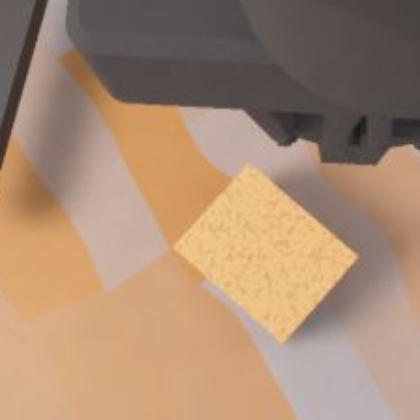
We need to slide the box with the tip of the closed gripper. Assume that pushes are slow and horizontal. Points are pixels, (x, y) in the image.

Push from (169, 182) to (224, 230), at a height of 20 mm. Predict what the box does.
It slides along with almost no turn.
